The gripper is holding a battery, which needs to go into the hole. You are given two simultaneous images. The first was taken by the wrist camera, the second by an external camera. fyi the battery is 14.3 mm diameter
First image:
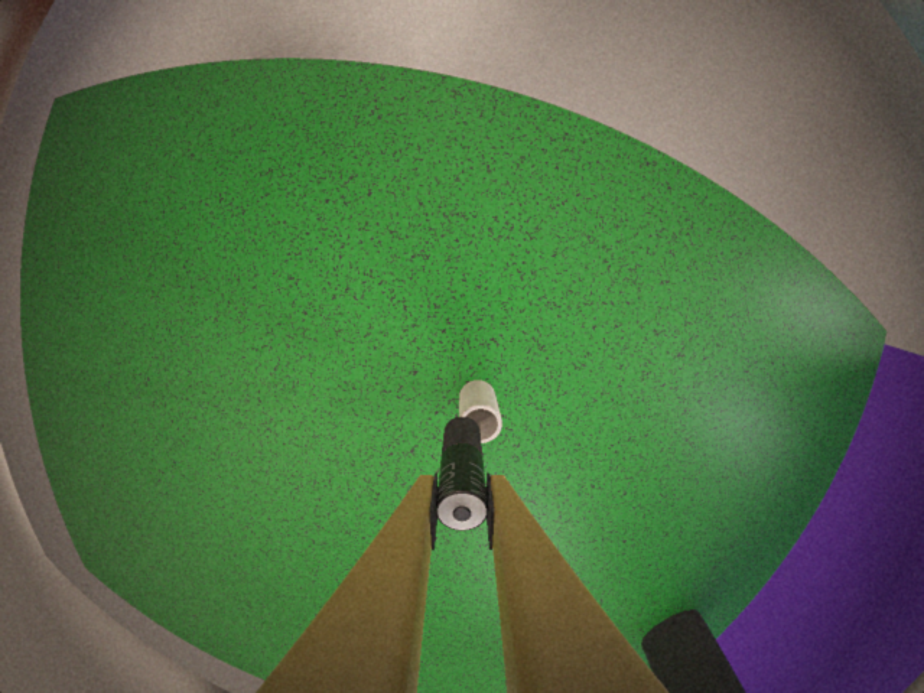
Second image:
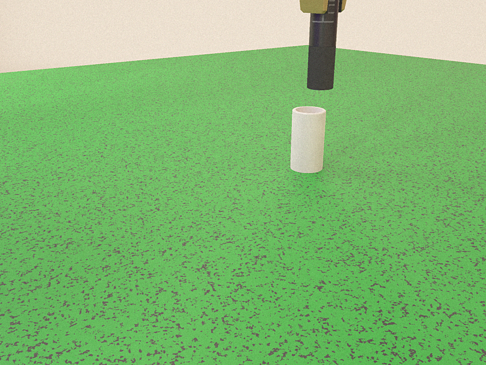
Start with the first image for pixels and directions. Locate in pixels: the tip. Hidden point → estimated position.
[462, 432]

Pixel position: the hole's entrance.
[480, 424]

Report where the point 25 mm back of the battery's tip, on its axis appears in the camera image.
[462, 465]

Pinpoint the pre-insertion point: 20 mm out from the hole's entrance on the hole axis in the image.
[483, 447]

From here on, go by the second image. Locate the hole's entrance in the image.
[309, 109]

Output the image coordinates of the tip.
[319, 88]

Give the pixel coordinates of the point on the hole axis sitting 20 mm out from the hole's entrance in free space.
[311, 72]

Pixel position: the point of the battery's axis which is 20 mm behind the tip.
[322, 50]

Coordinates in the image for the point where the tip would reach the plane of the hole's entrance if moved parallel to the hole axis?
[318, 107]

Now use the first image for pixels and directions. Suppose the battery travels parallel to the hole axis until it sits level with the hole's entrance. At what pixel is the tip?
[462, 421]

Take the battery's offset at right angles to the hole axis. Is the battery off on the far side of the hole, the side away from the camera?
No

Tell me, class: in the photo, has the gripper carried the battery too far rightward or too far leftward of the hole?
It has carried it too far leftward.

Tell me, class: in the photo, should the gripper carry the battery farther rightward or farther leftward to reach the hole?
It should carry it farther rightward.
